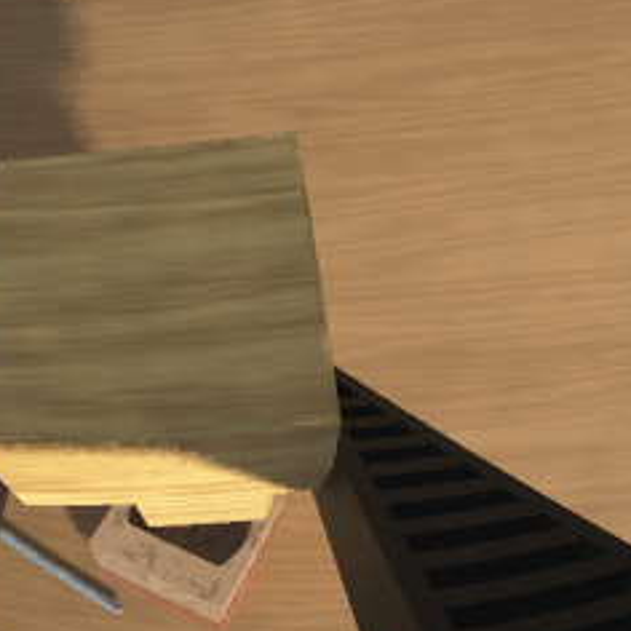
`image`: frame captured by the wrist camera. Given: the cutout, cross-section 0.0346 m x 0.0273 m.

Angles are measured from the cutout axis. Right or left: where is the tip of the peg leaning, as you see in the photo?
right

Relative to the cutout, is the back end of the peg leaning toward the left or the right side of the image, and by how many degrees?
Toward the left side, 4.8 degrees

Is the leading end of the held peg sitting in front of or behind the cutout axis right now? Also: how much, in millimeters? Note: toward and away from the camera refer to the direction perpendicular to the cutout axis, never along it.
2.1 mm in front

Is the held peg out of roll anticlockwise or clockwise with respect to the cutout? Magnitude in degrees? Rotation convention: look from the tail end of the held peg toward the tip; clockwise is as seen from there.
29.5 degrees anticlockwise

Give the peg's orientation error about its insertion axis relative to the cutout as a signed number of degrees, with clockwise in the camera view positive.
-29.5°

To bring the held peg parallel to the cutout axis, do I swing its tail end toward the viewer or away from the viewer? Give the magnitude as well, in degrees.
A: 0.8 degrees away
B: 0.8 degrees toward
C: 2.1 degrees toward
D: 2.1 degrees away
D

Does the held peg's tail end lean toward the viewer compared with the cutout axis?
Yes

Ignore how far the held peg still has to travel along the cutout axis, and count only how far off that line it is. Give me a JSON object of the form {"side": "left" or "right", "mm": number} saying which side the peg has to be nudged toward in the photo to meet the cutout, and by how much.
{"side": "left", "mm": 4.2}

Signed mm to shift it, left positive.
4.2 mm
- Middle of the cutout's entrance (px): (189,515)
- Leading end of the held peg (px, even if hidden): (206,488)
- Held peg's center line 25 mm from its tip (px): (197,458)
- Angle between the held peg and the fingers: 49.2 degrees

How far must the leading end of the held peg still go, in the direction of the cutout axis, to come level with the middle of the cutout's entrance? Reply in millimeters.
Can't tell exactly from this far: about 18 to 44 mm. A closer look would settle it.
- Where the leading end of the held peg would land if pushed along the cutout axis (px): (204,522)
